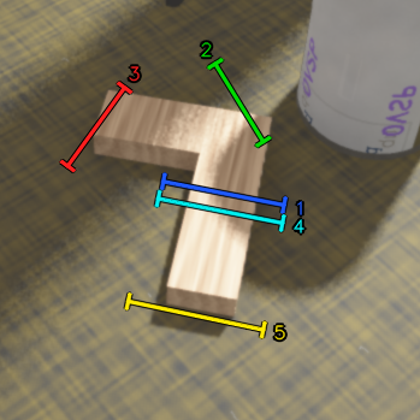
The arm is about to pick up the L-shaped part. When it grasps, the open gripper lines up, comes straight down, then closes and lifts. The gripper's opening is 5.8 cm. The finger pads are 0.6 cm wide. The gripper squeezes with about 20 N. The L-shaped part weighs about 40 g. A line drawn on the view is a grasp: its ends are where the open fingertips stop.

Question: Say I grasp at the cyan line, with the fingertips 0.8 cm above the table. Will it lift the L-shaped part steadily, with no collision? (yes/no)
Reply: yes
